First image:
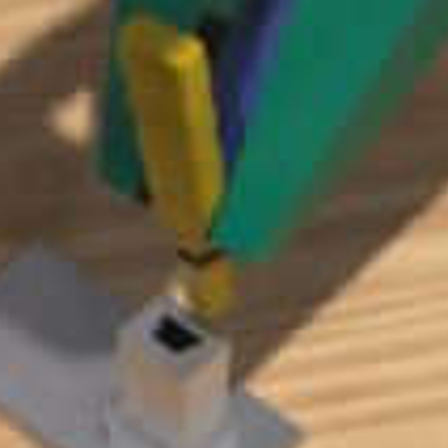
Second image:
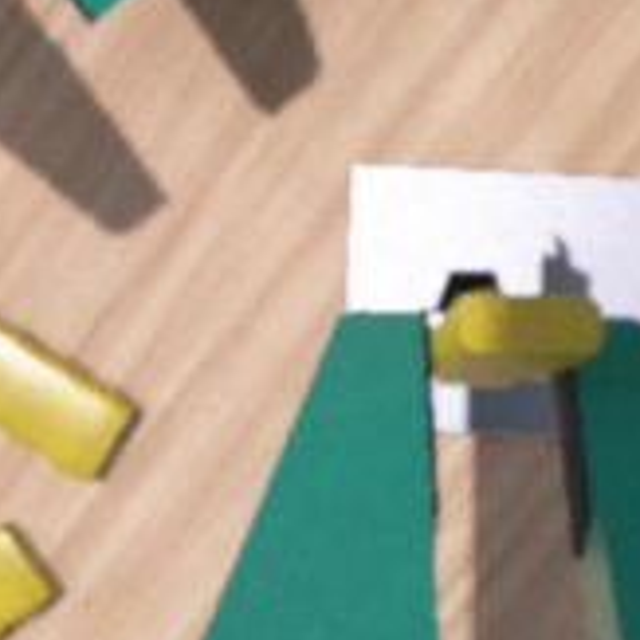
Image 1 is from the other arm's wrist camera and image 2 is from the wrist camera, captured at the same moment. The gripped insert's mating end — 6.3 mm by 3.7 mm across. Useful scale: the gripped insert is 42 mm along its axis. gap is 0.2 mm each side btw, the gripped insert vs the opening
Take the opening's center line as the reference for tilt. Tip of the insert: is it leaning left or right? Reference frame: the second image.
Left.
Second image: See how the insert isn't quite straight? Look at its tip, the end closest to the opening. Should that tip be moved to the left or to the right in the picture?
Right
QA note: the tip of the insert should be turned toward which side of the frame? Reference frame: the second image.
Right
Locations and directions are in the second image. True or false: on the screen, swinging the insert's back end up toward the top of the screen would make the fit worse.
True
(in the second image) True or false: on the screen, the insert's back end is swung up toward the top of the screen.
True
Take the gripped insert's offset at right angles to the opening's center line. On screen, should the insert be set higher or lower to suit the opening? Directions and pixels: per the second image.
higher
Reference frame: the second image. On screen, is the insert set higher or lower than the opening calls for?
lower
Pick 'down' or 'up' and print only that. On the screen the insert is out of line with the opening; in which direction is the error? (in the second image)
down
